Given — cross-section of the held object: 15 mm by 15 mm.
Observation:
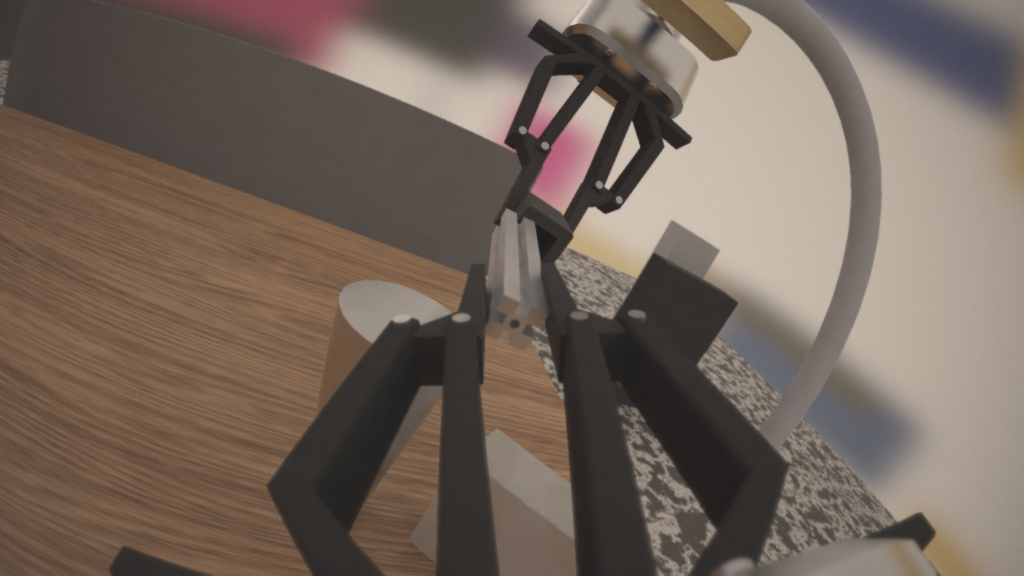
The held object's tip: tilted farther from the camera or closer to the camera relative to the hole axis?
closer
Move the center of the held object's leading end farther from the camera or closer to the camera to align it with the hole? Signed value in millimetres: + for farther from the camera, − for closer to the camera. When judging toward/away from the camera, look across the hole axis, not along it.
10.5
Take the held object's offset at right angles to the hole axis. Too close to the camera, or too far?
Too close.
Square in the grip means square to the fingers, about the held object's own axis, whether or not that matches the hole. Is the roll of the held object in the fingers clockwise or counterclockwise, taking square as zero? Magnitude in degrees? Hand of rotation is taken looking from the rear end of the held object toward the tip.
clockwise, 27°
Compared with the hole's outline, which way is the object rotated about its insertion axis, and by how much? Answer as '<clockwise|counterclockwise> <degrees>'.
counterclockwise 7
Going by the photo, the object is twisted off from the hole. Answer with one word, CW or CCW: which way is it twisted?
CCW
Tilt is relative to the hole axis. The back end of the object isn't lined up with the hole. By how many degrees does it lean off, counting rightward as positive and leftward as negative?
-2°
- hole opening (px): x=536, y=242
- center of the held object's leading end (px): x=513, y=228
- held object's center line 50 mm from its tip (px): x=513, y=272
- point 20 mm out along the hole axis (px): x=539, y=256
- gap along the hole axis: 3.4 mm
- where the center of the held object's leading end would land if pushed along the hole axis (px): x=512, y=226
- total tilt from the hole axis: 4°
